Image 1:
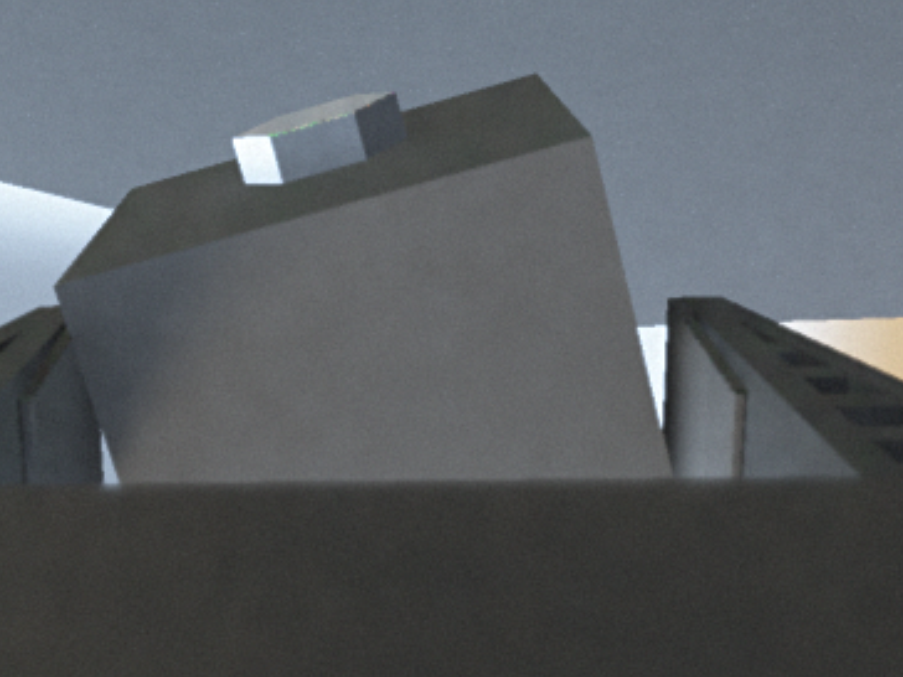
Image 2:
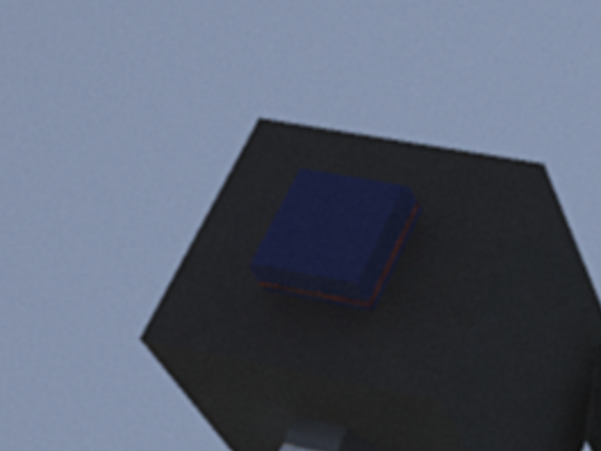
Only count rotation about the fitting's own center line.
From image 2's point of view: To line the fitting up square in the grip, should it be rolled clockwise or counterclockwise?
Counterclockwise
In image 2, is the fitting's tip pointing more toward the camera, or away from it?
Toward
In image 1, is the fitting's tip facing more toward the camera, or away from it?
Away
